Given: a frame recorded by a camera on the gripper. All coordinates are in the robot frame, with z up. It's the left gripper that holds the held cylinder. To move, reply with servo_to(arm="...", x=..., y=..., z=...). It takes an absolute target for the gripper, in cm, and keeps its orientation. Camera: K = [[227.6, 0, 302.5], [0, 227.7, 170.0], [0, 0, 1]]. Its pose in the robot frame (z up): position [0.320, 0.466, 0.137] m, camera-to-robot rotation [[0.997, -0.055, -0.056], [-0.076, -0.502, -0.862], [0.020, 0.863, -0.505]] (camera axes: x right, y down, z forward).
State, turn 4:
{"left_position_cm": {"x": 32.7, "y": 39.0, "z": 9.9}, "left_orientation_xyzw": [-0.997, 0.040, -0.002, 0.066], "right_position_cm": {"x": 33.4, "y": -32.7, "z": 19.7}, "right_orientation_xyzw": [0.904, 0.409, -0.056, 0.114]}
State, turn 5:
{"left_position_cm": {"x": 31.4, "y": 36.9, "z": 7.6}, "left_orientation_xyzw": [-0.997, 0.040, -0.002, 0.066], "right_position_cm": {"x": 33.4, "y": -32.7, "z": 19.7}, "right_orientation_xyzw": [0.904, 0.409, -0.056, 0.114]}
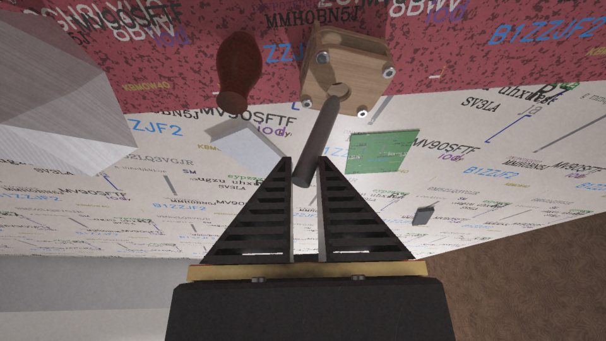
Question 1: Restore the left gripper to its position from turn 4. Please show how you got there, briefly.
Now at {"x": 31.4, "y": 36.9, "z": 7.6}
Move by {"x": 1.3, "y": 2.1, "z": 2.3}
x: 31.4 + 1.3 = 32.7
y: 36.9 + 2.1 = 39.0
z: 7.6 + 2.3 = 9.9
=> servo_to(arm="left", x=32.7, y=39.0, z=9.9)

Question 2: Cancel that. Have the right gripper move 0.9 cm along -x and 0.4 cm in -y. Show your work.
Now at {"x": 33.4, "y": -32.7, "z": 19.7}
Move by {"x": -0.9, "y": -0.4, "z": 0.0}
x: 33.4 - 0.9 = 32.5
y: -32.7 - 0.4 = -33.1
z: 19.7 + 0.0 = 19.7
=> servo_to(arm="right", x=32.5, y=-33.1, z=19.7)
